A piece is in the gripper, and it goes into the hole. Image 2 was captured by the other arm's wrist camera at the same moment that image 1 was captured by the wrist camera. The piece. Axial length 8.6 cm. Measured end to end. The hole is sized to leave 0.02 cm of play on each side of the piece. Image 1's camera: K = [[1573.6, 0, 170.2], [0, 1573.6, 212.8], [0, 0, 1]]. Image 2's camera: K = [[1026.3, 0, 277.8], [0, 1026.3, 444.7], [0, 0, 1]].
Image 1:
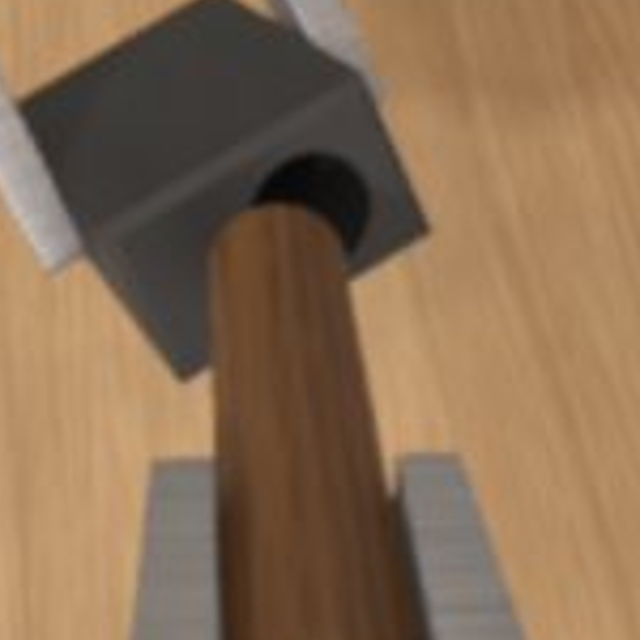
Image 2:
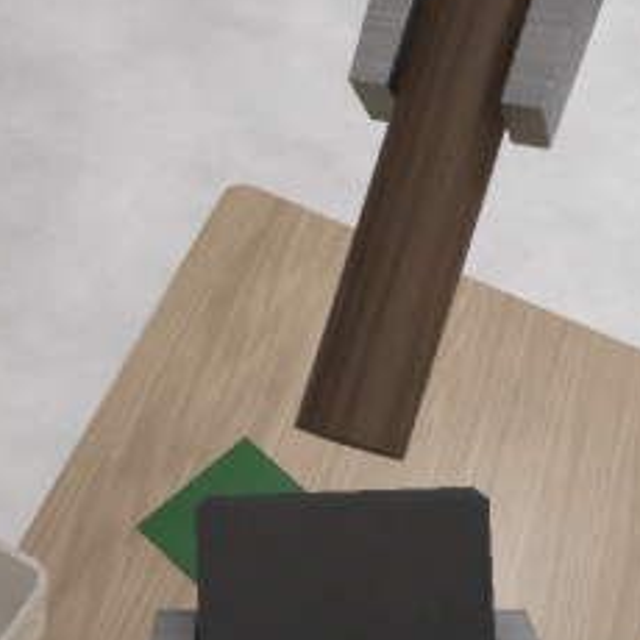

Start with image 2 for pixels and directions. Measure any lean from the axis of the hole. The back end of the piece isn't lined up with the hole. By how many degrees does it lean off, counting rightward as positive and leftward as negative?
+19.4°

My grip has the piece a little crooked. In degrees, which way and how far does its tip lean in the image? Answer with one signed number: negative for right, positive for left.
19.4°

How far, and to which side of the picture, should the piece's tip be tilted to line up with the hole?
19.4° to the right

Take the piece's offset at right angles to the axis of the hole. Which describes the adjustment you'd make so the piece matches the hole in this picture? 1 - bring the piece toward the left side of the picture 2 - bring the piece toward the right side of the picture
1

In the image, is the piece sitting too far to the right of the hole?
Yes
